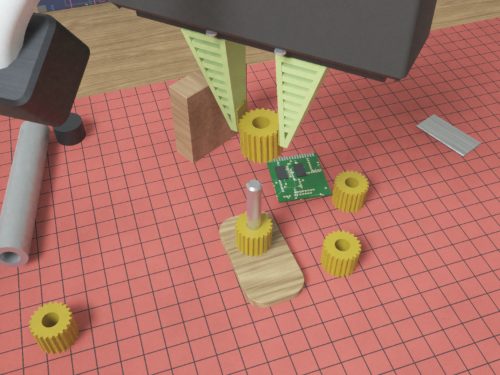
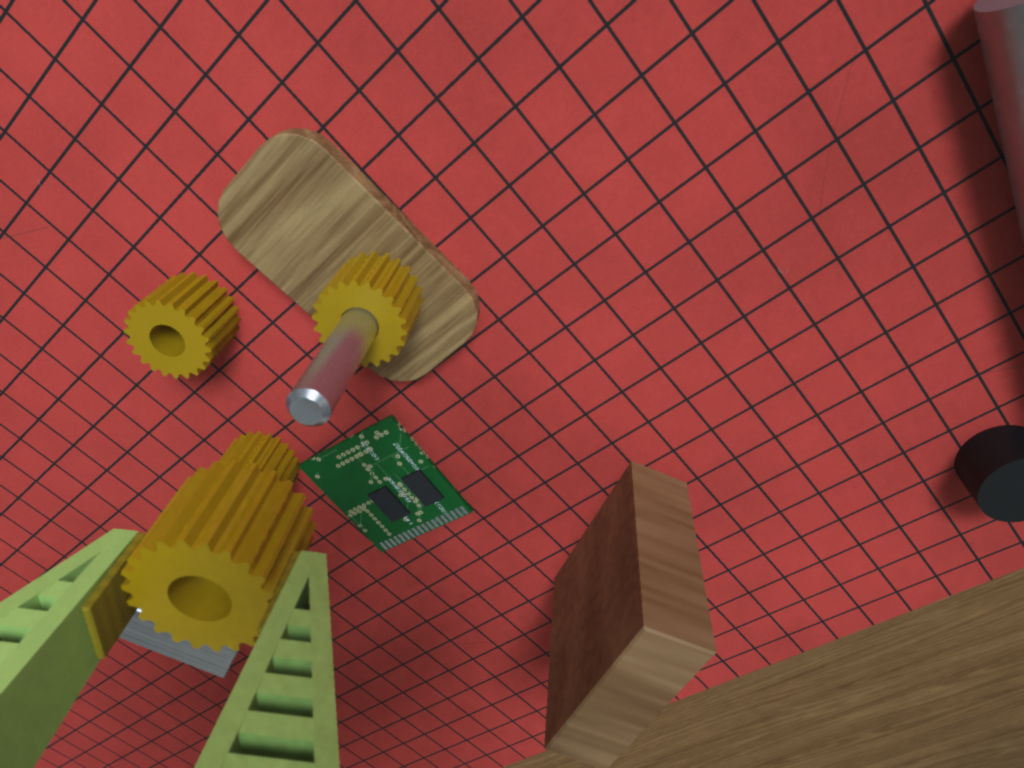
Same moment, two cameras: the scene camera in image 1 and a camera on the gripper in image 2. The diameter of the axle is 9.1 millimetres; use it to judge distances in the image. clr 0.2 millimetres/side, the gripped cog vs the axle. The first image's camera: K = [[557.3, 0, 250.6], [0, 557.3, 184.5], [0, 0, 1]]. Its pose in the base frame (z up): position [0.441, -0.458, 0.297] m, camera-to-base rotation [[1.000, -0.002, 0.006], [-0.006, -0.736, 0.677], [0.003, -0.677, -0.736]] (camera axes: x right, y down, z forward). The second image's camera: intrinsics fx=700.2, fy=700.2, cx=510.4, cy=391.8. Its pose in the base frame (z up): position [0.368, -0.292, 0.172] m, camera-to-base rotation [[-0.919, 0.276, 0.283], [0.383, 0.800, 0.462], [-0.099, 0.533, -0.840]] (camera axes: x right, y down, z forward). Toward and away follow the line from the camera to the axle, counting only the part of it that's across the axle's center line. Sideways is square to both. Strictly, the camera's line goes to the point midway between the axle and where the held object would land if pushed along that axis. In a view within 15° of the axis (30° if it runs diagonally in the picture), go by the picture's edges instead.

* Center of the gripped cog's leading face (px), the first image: (262, 148)
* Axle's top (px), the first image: (254, 183)
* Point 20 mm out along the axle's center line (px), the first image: (254, 159)
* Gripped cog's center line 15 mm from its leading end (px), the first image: (261, 127)
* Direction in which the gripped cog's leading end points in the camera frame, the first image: [0.04, 0.67, 0.74]
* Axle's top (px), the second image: (306, 411)
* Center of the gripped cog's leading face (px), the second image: (248, 514)
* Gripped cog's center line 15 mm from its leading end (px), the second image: (210, 580)
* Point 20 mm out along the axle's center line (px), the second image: (265, 476)
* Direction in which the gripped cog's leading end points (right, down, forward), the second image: [0.06, -0.51, 0.86]
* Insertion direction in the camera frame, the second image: [0.10, -0.53, 0.84]
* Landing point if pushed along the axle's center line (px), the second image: (298, 432)
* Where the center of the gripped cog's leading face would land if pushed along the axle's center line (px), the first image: (261, 178)
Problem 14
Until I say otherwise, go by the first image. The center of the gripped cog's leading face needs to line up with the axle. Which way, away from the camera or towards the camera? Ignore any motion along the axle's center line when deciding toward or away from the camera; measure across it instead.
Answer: Towards
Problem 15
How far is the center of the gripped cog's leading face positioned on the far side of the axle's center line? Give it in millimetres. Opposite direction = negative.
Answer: 3.9
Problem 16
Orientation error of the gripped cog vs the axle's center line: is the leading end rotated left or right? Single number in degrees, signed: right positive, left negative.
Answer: 3
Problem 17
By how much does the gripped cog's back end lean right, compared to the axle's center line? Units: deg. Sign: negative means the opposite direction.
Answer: -3
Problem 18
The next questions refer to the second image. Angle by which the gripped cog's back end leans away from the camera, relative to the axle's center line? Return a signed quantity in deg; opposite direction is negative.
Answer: -2
